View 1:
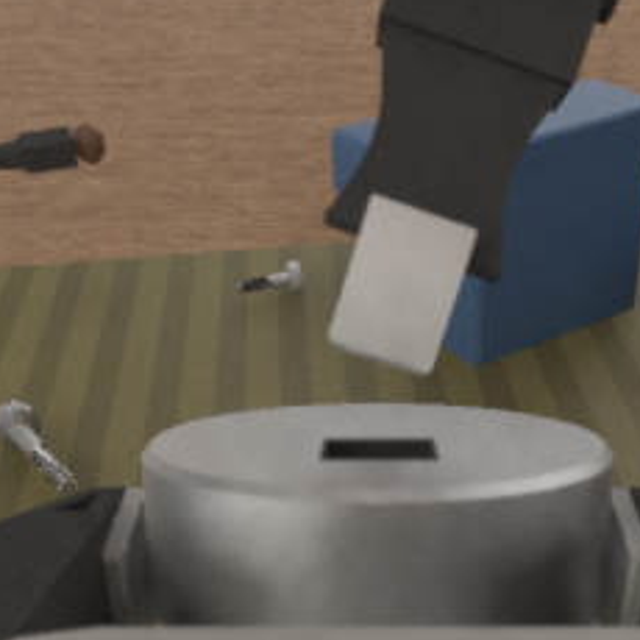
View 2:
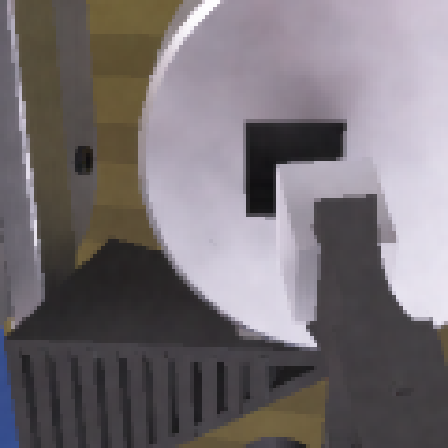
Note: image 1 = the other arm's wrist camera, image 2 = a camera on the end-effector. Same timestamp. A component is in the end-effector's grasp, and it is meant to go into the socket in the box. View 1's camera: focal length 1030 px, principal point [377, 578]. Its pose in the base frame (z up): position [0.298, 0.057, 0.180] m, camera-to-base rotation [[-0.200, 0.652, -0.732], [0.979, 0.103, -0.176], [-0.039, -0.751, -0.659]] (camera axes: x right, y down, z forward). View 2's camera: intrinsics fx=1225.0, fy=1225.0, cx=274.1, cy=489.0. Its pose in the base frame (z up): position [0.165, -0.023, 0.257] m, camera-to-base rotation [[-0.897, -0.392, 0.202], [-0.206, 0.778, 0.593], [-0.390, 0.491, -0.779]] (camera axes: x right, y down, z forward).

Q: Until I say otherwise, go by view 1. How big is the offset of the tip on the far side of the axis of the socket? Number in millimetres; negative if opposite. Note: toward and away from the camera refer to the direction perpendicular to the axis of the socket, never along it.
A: +3.0

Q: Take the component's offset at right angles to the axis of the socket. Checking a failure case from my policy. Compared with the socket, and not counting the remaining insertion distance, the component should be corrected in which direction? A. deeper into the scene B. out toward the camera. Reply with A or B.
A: B

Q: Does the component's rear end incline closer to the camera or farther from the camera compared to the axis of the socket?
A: farther

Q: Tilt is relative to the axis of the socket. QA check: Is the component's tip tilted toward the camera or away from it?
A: The tip is tilted 9° toward the camera.

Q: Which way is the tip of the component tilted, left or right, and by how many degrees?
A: Left, 18 degrees

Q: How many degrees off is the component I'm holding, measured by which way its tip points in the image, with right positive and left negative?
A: -18°
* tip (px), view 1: [377, 359]
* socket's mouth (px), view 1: [378, 448]
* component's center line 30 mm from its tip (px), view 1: [468, 75]
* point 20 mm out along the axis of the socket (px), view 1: [379, 252]
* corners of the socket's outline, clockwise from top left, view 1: [327, 438], [430, 438], [435, 459], [322, 459]
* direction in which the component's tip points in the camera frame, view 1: [-0.31, 0.94, 0.15]
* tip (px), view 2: [321, 196]
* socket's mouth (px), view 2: [294, 170]
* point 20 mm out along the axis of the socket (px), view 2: [297, 235]
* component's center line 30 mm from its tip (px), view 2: [371, 385]
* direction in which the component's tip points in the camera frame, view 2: [-0.15, -0.79, 0.59]
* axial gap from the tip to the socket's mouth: 9.1 mm
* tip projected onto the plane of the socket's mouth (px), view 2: [319, 169]
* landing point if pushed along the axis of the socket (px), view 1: [377, 443]
